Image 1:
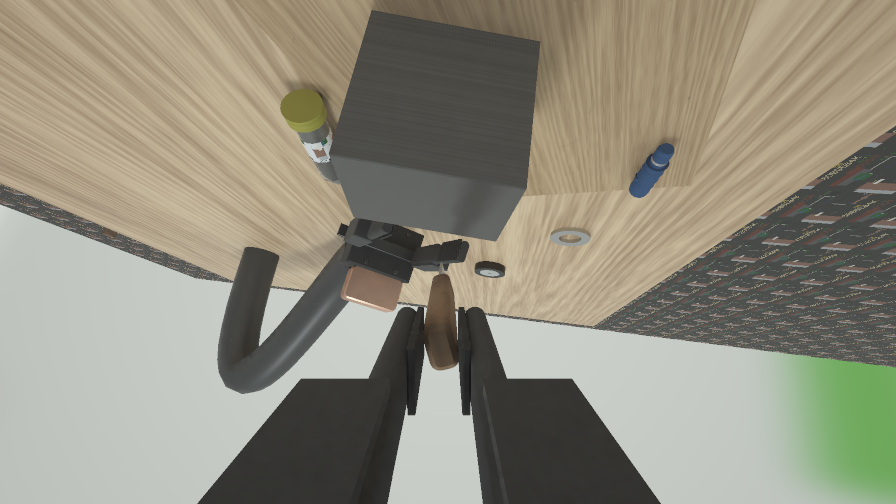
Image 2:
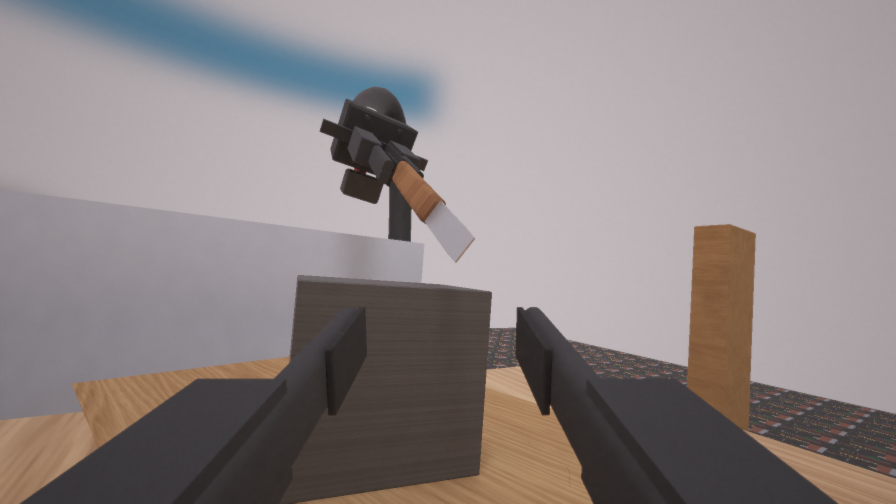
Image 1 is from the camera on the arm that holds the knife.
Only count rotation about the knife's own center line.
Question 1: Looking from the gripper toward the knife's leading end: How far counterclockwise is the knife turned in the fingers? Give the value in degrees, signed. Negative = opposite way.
15.0
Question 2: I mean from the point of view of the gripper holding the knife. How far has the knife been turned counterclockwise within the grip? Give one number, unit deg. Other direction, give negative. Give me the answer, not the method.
15.0
